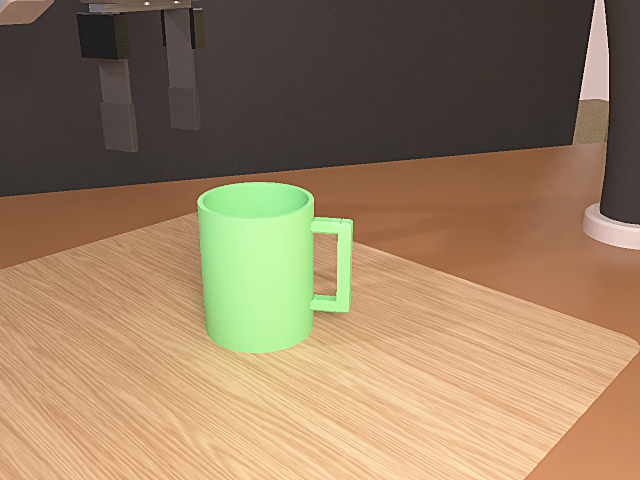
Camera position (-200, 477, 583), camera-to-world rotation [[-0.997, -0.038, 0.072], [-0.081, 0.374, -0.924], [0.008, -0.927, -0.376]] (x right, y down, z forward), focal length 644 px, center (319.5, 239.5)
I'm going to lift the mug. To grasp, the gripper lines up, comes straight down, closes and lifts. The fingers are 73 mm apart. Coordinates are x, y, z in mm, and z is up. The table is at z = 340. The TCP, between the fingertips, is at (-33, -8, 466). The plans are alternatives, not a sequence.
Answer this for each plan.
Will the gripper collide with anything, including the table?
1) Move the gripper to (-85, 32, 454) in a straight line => No.
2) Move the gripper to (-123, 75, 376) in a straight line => Yes.
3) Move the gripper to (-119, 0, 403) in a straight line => Yes.
